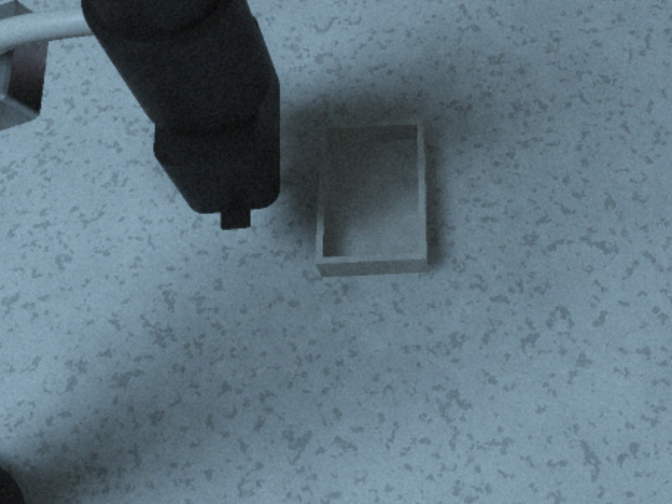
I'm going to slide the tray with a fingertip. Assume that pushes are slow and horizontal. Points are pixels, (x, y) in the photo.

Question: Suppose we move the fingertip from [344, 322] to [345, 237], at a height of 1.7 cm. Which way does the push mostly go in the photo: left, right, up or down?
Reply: up

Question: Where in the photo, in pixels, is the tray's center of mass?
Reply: [374, 198]

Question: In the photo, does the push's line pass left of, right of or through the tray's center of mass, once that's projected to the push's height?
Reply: Left of it

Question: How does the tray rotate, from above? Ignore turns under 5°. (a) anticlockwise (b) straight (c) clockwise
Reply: c
